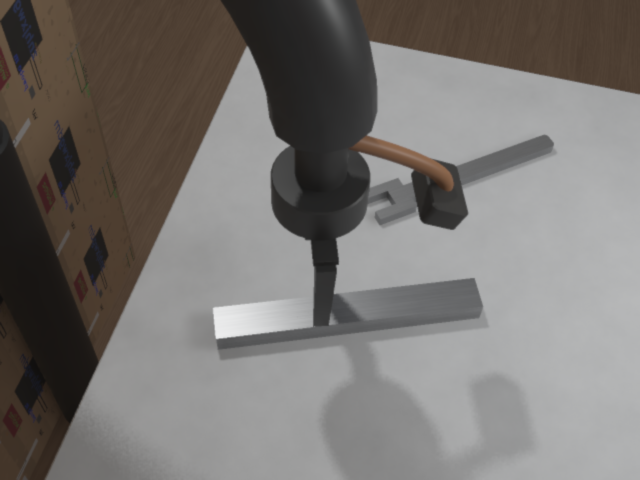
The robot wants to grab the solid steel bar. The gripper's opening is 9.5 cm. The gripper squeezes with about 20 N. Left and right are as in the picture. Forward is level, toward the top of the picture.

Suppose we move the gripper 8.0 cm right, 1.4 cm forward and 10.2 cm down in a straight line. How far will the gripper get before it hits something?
About 9.4 cm
